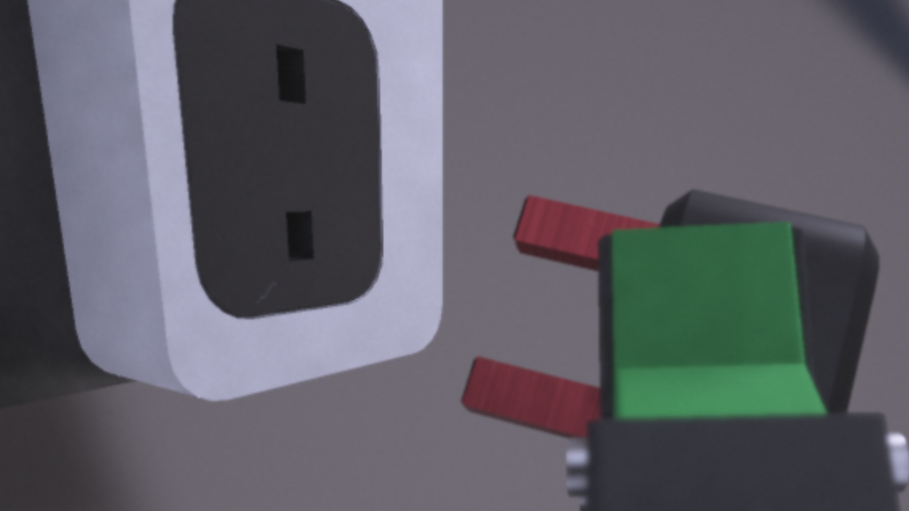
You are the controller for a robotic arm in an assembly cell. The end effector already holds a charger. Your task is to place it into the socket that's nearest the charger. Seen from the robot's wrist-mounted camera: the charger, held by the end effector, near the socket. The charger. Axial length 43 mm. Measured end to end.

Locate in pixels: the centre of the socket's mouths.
(296, 158)

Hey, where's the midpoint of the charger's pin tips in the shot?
(495, 301)

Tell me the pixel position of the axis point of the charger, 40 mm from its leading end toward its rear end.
(813, 380)

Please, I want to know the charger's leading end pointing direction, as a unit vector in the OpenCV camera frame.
[-0.96, -0.26, 0.15]

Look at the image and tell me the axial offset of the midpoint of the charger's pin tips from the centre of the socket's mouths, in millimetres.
37 mm

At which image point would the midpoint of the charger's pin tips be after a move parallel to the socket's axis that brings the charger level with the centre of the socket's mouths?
(292, 273)

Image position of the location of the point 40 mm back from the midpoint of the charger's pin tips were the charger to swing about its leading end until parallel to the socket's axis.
(819, 347)

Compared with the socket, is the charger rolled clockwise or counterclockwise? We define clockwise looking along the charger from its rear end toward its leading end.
Clockwise

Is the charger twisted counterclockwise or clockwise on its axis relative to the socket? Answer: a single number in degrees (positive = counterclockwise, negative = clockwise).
-31

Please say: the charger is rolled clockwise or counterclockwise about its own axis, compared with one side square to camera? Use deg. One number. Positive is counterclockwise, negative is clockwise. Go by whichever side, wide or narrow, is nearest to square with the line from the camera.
-18

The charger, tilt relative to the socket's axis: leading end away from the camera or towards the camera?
Towards

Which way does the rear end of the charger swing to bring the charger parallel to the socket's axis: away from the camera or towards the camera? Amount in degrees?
Towards, 19 degrees

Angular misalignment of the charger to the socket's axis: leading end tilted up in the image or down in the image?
Up

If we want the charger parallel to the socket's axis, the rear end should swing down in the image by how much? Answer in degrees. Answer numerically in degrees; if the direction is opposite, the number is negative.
-7
